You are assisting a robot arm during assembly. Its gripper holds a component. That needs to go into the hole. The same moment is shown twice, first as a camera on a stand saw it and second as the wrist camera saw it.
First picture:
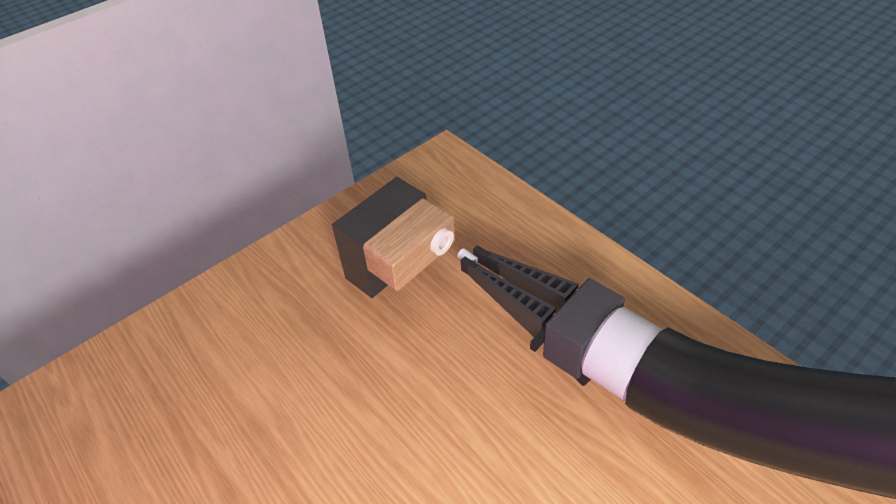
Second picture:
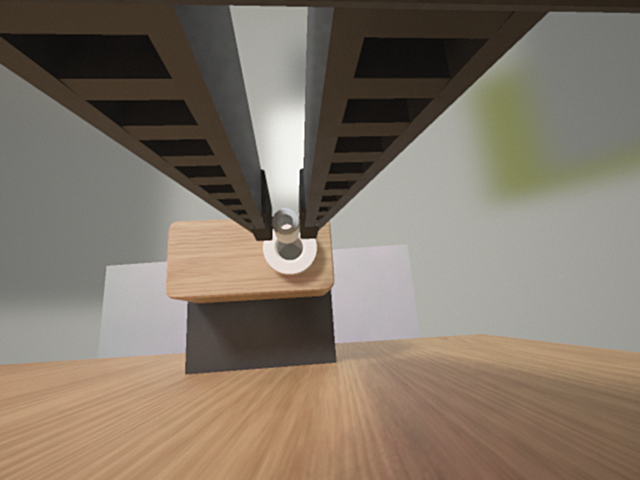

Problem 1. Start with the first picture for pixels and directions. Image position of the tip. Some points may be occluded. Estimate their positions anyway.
[461, 253]

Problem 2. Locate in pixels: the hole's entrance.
[444, 243]

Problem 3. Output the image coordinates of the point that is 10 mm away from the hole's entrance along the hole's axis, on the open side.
[451, 248]

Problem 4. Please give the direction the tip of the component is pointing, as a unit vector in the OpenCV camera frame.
[-0.73, -0.51, 0.45]

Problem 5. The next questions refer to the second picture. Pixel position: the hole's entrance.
[290, 247]

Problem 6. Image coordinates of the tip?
[287, 231]

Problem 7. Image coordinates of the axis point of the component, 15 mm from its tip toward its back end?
[285, 222]

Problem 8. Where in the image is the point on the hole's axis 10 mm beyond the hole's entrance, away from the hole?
[289, 242]

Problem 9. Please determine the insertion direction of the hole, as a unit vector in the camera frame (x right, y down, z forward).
[-0.07, 0.24, 0.97]

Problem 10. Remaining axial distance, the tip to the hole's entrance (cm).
2.3 cm

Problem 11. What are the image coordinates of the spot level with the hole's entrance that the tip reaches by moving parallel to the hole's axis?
[288, 242]

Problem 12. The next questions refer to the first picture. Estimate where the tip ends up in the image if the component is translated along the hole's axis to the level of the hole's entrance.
[444, 242]

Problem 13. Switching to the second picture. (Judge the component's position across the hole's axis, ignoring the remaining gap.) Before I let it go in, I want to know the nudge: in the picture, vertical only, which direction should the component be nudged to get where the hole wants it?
Down

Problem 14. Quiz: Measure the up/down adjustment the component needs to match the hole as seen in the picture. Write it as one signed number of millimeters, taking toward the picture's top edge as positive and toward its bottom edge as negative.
-2 mm

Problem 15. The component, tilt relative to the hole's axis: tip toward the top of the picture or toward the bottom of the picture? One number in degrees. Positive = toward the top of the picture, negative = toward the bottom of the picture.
2
